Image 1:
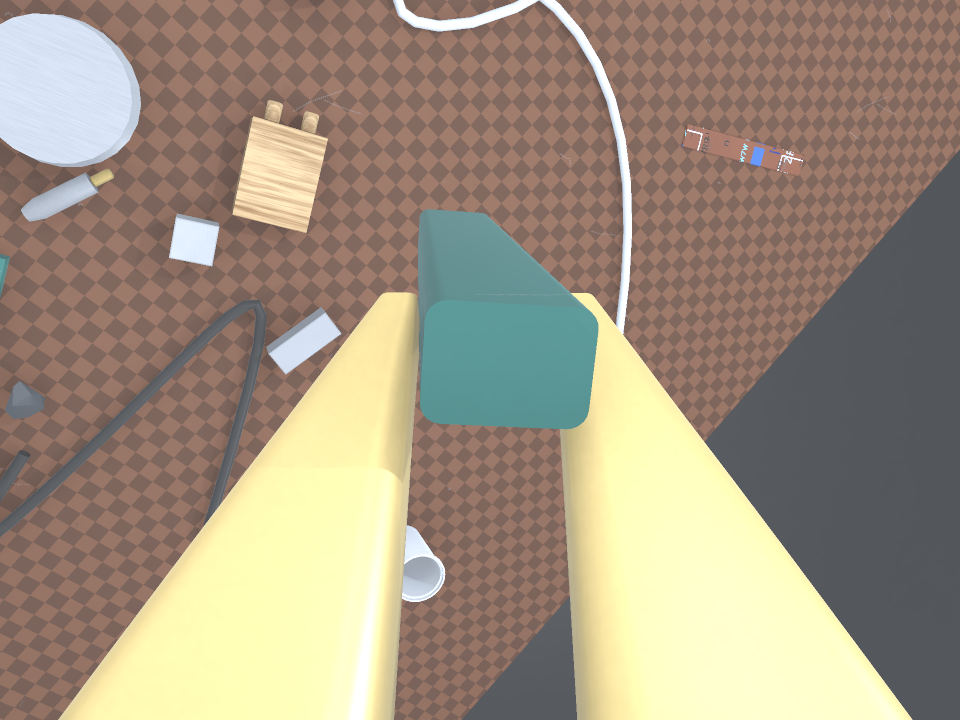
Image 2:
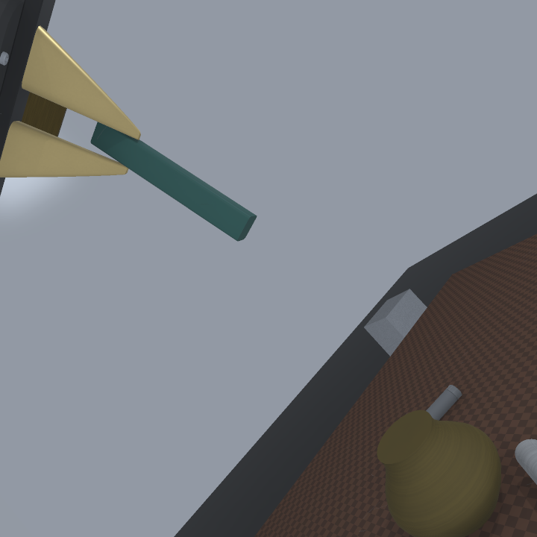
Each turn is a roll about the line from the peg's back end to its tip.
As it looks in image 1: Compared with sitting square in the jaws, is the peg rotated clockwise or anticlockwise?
clockwise
